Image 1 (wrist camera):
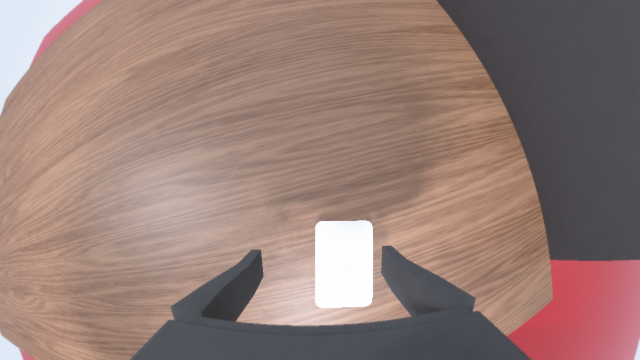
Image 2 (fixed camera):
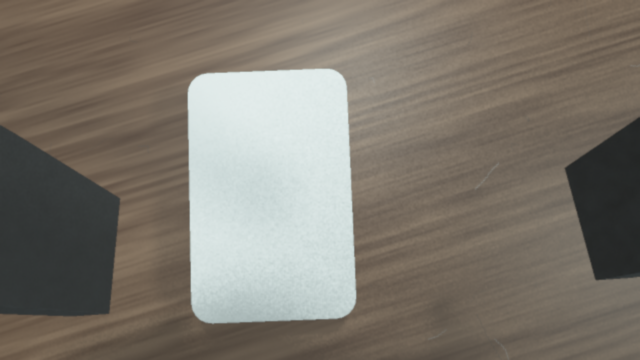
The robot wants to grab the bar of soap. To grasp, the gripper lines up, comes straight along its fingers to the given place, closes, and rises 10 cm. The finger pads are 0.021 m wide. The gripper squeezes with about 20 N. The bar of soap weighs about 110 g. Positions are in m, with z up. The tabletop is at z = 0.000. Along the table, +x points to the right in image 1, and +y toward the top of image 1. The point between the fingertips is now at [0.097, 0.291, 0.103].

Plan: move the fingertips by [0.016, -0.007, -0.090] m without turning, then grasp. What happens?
It's held firmly, and lifts cleanly.

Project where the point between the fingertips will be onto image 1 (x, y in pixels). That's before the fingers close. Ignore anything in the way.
[337, 258]

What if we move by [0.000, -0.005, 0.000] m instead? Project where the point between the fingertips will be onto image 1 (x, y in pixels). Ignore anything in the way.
[322, 270]

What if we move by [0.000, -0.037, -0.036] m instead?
[321, 299]

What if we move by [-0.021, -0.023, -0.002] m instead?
[292, 293]

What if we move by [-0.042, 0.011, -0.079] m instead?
[281, 242]

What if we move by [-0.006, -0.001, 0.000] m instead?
[314, 264]

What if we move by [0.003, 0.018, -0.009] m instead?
[325, 237]

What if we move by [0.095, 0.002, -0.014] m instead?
[438, 252]

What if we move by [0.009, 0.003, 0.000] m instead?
[335, 259]
